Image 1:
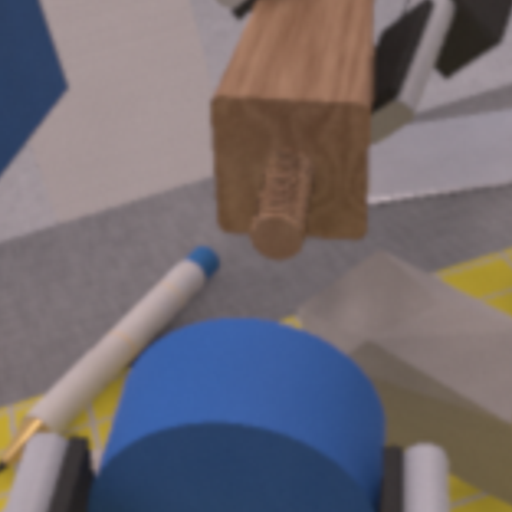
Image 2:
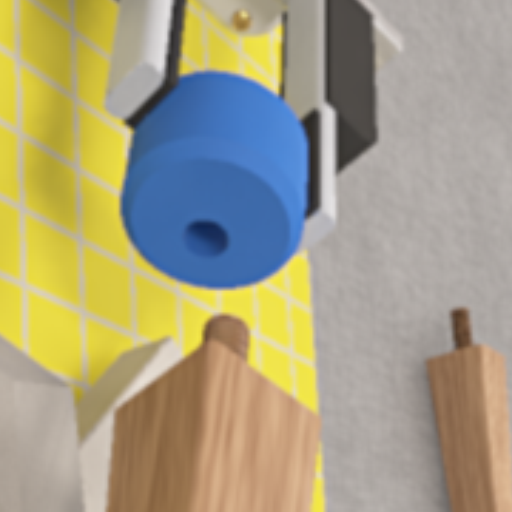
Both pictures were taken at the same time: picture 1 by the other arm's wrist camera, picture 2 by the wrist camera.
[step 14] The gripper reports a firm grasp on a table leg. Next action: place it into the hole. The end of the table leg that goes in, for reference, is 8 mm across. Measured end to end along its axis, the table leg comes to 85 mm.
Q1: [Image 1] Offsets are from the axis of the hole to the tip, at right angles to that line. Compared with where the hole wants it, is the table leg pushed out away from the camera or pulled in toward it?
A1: Pulled in
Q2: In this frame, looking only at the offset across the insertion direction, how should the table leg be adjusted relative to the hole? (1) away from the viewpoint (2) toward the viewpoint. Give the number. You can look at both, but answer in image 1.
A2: 1
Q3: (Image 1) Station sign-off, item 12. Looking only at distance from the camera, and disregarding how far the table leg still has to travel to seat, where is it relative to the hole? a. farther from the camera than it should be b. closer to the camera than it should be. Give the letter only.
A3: b
